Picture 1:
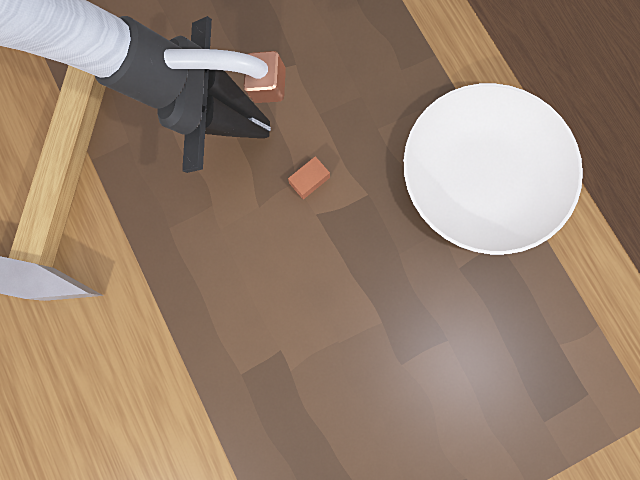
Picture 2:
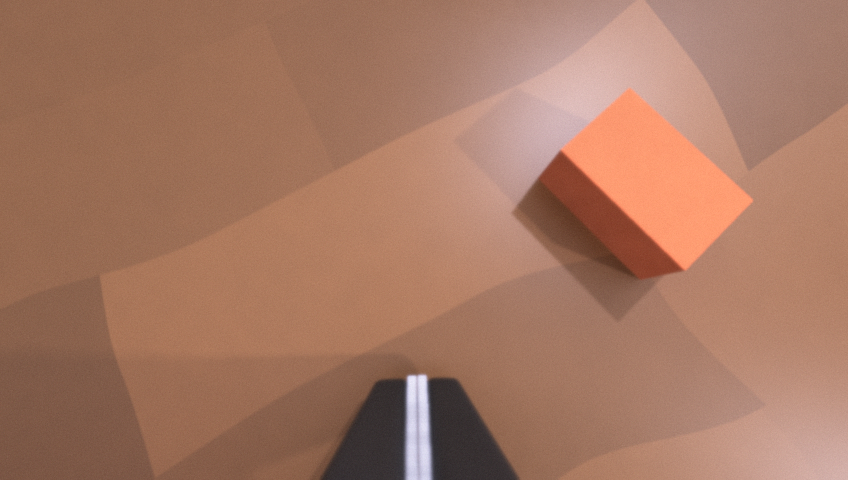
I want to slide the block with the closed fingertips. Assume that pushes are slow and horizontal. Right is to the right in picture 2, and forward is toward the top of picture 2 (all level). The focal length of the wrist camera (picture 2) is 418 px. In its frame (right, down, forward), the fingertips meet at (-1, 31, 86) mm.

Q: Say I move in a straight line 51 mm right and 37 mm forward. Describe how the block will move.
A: It slides, and turns counterclockwise by about 40° (seen from above).
